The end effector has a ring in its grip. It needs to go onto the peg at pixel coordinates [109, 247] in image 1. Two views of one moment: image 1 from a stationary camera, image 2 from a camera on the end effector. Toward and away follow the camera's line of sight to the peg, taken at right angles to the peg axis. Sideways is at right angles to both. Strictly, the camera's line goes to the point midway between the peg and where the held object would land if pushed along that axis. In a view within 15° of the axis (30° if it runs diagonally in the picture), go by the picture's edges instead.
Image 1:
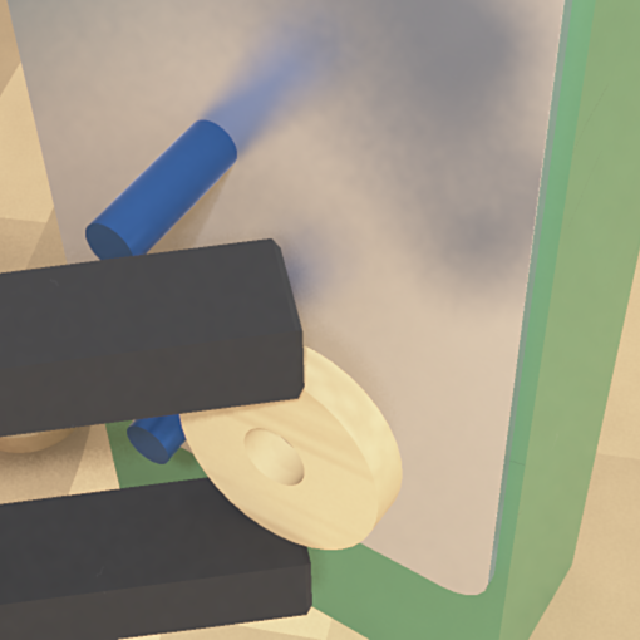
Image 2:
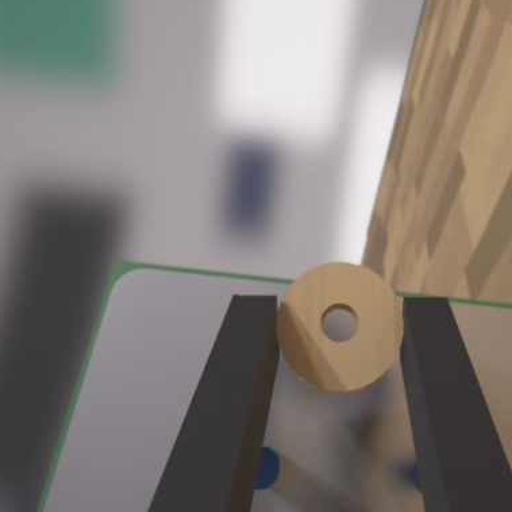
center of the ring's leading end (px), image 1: [300, 427]
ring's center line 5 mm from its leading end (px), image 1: [281, 448]
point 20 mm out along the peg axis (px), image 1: [26, 330]
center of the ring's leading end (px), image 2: [339, 327]
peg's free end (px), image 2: [260, 467]
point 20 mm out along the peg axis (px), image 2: [258, 473]
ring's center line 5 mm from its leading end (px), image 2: [339, 324]
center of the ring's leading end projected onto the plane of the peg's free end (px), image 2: [338, 329]
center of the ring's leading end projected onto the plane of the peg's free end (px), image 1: [311, 413]
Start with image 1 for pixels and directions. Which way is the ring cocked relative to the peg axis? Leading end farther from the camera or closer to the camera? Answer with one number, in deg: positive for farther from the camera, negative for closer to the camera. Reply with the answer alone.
+5
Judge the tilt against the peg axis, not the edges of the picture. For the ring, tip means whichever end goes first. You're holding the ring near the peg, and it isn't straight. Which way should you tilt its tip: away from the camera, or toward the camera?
toward
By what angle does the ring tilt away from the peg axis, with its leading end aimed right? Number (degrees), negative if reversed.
+4
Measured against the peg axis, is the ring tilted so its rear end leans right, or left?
left
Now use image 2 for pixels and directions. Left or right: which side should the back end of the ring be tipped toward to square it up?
Right
